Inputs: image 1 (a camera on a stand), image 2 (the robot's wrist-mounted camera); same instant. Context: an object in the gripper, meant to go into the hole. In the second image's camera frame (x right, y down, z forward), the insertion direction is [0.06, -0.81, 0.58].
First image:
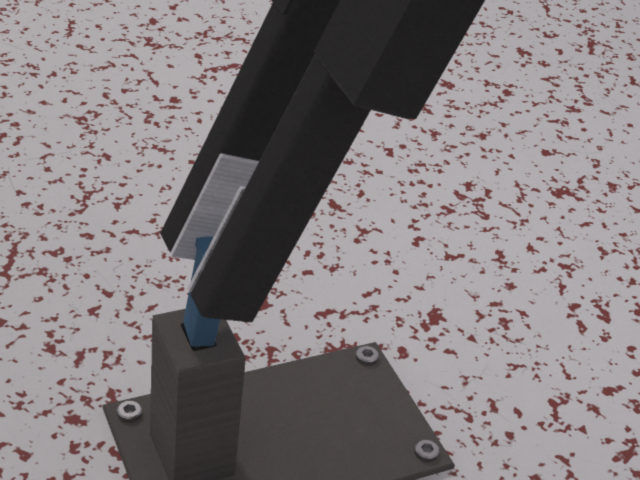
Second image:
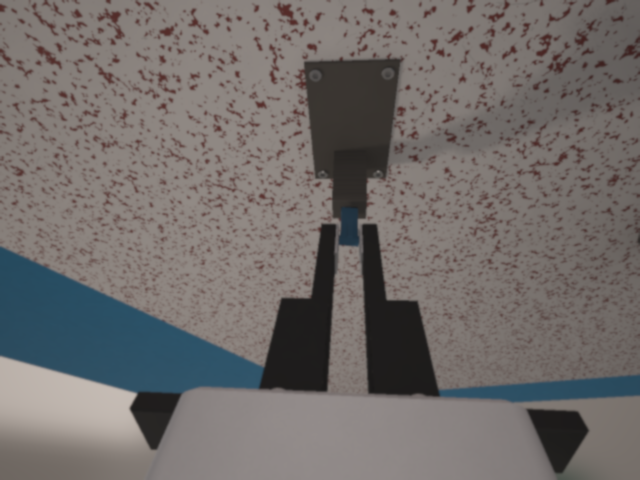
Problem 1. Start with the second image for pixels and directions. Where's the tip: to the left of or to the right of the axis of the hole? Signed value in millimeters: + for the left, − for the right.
0

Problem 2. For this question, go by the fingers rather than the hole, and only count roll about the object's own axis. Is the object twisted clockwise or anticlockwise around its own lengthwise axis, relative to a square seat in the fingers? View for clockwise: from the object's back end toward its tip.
Clockwise

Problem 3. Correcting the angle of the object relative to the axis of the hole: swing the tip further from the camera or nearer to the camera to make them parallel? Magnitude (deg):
Nearer, 6.6 deg

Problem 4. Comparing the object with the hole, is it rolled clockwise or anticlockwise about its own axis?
Clockwise

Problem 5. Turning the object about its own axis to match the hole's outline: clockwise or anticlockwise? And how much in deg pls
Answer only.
Anticlockwise, 6.5 deg
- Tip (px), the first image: (198,333)
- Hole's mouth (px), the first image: (198,334)
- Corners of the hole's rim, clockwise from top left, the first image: (179,323), (204,318), (217,346), (192,351)
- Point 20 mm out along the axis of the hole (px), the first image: (202,267)
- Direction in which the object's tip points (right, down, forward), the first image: [-0.21, 0.79, 0.57]
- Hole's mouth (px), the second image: (349,210)
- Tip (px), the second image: (349,210)
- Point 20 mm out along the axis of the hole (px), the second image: (349,239)
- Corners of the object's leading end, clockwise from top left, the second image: (341,206), (358,208), (356,215), (340,213)
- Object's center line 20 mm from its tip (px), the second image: (349,237)
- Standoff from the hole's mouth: 0 mm
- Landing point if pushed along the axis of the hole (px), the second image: (349,210)
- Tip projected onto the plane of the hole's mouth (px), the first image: (198,335)

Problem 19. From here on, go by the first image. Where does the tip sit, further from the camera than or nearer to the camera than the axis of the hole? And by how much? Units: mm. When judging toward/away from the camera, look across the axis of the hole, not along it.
0 mm
